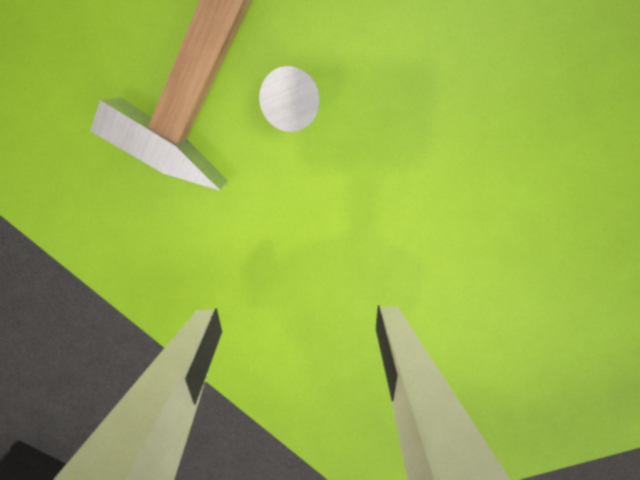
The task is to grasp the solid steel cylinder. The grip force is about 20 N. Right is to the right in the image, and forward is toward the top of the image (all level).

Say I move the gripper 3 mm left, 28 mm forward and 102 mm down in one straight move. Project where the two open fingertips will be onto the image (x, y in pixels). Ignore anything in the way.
[252, 178] and [350, 176]

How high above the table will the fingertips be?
26 mm

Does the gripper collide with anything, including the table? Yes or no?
No

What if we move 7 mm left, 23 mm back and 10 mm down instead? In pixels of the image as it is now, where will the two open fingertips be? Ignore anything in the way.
[218, 341] and [353, 338]

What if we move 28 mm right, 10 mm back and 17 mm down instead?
[291, 310] and [426, 308]

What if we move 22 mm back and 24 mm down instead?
[239, 319] and [364, 316]
